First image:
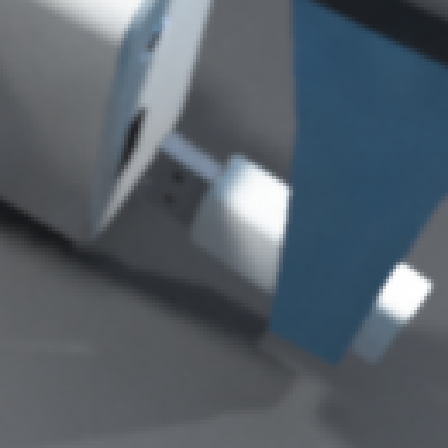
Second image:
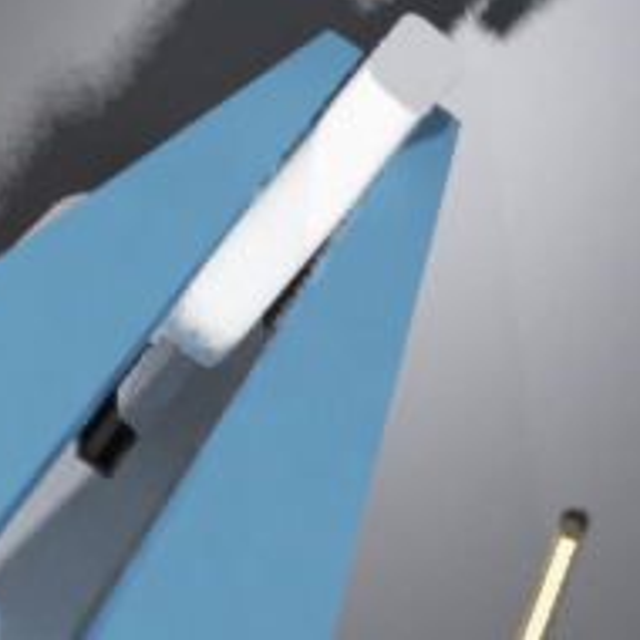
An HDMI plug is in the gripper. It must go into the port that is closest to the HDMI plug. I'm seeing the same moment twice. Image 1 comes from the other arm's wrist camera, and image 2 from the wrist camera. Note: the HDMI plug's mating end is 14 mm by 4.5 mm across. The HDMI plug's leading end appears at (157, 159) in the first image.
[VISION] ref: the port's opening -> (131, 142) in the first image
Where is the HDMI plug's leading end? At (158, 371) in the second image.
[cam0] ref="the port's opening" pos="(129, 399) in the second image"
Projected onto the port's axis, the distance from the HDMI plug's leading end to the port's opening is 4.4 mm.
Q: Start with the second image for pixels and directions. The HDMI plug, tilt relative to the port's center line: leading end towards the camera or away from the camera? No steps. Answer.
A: towards
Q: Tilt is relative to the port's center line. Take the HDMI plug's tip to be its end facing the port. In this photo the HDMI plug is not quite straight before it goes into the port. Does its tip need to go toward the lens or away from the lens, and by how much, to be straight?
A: Away from the lens, 3.2°
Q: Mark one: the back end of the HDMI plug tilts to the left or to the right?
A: right
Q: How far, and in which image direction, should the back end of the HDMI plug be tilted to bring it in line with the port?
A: 3.9° to the left
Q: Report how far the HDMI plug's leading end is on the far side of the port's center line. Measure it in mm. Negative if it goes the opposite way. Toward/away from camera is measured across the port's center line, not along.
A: 0
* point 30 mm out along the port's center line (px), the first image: (324, 249)
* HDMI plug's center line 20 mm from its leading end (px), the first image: (278, 242)
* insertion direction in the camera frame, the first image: [-0.85, -0.48, 0.22]
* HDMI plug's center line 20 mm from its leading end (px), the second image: (289, 213)
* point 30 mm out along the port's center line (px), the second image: (303, 161)
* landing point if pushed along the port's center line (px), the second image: (132, 406)
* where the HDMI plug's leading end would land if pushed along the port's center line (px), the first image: (129, 144)
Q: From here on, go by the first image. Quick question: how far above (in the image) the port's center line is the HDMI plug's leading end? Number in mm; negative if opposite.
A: 0
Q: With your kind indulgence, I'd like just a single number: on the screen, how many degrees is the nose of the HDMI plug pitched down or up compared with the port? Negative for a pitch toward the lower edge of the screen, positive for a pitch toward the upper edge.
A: +5.0°
